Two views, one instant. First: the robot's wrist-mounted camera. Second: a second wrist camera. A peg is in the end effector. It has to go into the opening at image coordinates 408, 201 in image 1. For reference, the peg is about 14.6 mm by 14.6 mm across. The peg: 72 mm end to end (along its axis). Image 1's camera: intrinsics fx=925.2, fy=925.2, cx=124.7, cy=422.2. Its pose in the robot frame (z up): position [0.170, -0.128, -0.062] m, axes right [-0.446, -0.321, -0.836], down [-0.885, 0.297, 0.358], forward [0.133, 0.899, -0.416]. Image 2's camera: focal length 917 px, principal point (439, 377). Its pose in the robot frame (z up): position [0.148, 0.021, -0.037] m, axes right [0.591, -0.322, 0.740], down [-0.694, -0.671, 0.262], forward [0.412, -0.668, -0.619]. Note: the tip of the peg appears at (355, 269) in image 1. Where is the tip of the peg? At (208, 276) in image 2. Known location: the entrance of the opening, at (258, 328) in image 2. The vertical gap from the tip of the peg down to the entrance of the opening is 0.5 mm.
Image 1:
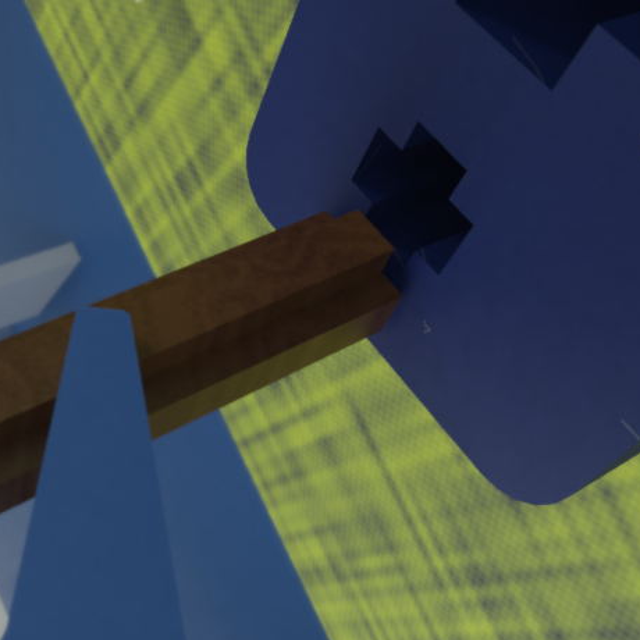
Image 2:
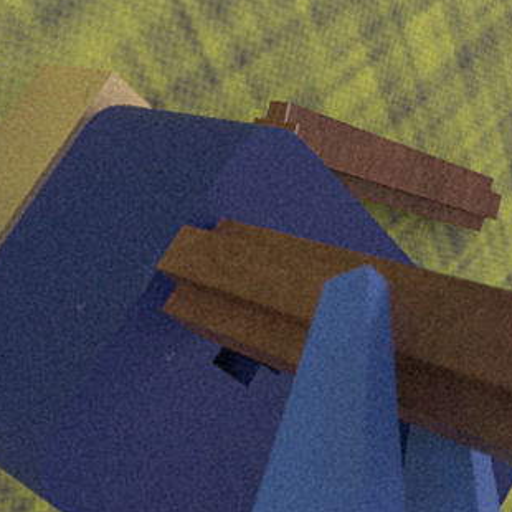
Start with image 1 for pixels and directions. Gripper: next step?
Shift the peg 5 mm toward the top of the picture and 11 mm nearer to the camera. Then slide it straight in.

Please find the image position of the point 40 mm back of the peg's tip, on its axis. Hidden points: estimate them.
(71, 394)

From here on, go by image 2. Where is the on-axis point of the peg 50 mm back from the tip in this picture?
(489, 370)

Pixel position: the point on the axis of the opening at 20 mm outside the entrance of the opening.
(354, 364)

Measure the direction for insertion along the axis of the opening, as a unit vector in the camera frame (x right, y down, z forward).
[-0.74, -0.26, 0.62]

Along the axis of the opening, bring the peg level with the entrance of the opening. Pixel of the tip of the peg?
(206, 275)

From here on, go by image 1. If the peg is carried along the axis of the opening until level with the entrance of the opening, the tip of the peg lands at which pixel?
(358, 268)

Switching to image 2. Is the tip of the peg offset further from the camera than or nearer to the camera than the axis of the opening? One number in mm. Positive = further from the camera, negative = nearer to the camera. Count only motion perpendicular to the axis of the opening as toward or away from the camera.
-12

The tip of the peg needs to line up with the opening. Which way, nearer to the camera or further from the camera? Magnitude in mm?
Further, 12 mm

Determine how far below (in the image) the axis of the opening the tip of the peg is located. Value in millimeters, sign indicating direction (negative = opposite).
-4
